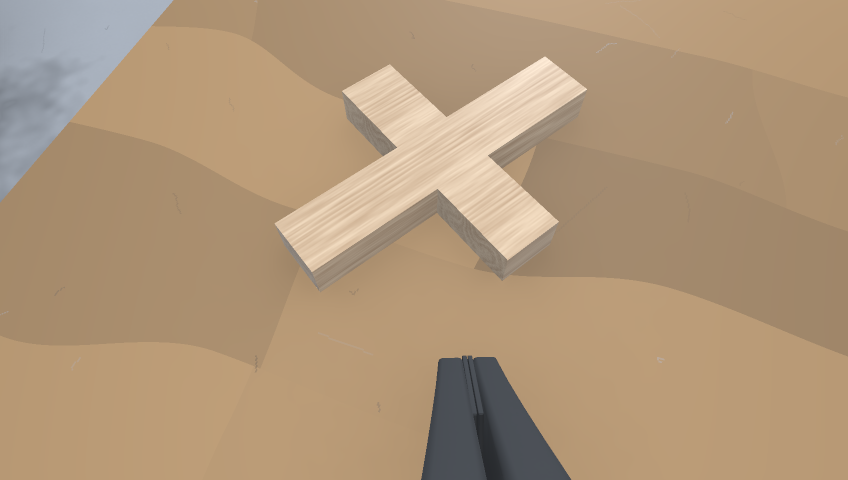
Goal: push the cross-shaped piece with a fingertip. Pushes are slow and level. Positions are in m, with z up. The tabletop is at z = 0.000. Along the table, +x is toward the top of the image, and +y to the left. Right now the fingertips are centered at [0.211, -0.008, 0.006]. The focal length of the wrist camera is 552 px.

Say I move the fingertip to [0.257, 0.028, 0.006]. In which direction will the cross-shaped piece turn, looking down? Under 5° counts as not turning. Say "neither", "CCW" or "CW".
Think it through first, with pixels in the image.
The push goes from [467, 386] to [330, 215].
In the image, it goes mostly up.
The center of mass is at [441, 164].
The push's line passes left of the center of mass.
Pushing up, left of the center of mass, turns it clockwise.
Answer: CW
